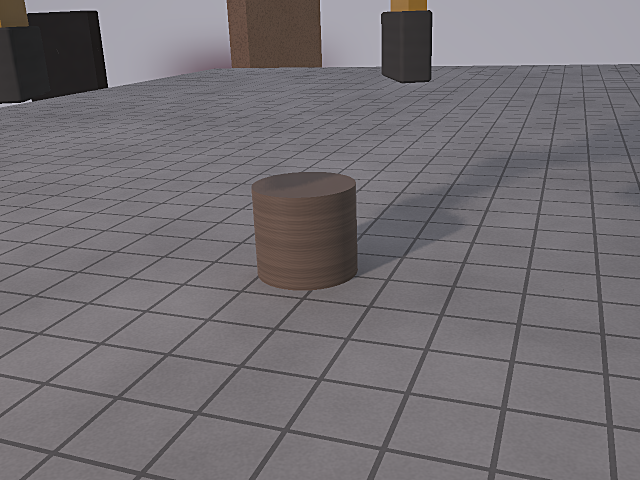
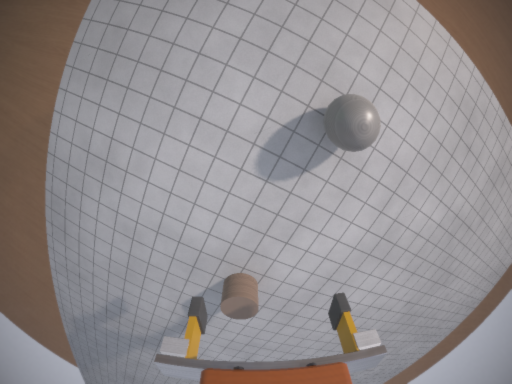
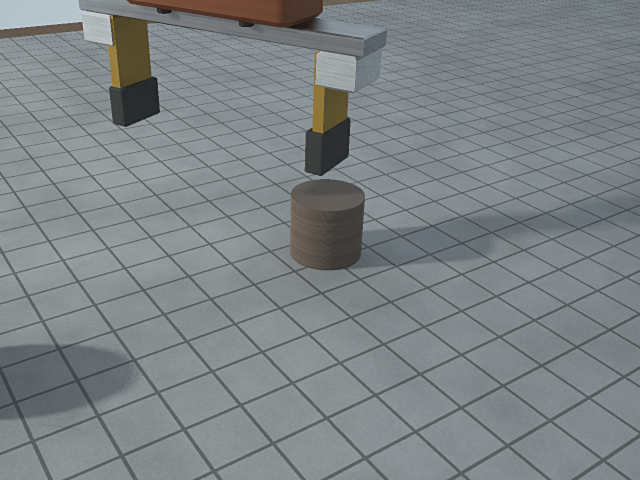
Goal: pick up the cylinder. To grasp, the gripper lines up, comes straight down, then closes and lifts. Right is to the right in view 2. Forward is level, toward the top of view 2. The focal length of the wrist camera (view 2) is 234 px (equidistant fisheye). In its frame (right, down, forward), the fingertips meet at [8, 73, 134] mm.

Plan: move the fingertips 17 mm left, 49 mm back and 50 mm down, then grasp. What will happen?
It's held firmly, and lifts cleanly.

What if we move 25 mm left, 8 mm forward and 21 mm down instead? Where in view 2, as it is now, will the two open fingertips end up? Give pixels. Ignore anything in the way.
[174, 273] and [289, 275]

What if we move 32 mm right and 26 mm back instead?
[255, 330] and [362, 319]

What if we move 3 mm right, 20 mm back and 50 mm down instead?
[221, 276] and [315, 274]

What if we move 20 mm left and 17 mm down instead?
[182, 286] and [297, 287]
